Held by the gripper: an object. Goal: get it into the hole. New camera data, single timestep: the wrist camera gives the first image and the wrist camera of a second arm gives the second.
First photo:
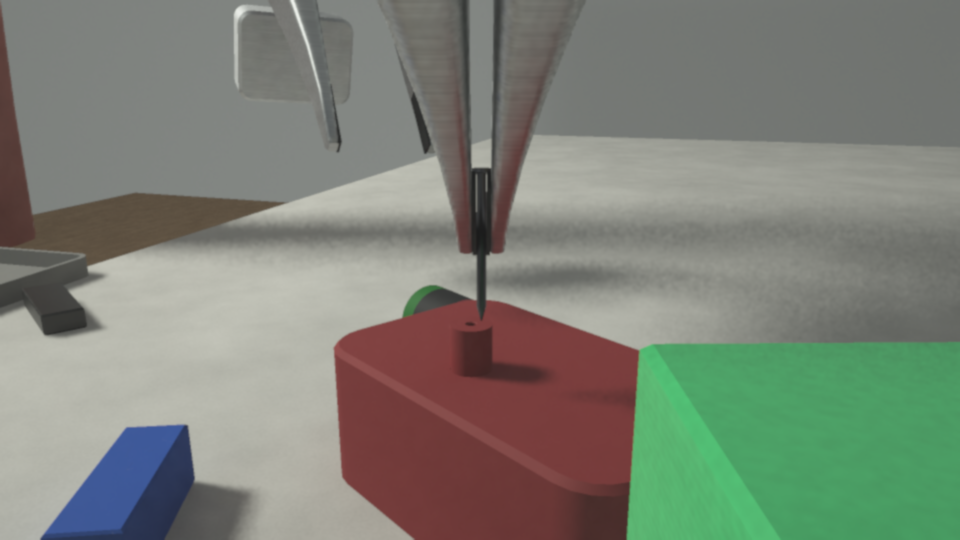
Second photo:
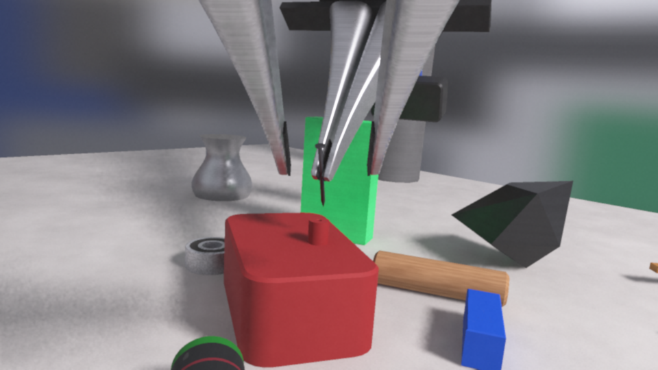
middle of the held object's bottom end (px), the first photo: [481, 320]
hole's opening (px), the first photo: [471, 323]
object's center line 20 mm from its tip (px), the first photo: [481, 230]
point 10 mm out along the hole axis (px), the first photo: [470, 283]
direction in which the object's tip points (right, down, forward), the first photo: [0.00, 1.00, 0.01]
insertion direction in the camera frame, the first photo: [0.00, 0.96, 0.28]
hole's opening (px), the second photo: [319, 220]
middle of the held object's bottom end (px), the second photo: [323, 206]
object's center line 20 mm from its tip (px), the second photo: [321, 170]
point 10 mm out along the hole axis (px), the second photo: [320, 200]
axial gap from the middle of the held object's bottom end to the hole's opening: 0.0044 m
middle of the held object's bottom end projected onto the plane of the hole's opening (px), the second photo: [322, 215]
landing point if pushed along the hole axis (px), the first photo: [481, 339]

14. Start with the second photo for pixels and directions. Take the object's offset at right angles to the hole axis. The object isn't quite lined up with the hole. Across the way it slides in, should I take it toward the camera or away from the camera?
toward

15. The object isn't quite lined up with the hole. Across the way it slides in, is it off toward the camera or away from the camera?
away

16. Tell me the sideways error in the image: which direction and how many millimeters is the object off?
Right, 1.7 mm

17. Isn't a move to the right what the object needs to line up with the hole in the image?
No

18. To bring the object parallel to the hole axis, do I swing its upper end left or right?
right

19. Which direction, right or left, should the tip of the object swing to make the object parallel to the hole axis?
left

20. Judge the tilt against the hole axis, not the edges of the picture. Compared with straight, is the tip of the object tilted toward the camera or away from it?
The tip is tilted 14° away from the camera.

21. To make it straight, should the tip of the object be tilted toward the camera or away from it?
The tip should be tilted 14° toward the camera.

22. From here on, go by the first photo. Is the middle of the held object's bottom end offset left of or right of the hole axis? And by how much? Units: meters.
0.0024 m right

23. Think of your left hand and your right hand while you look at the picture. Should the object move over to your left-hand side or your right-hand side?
It should move over to the left-hand side.
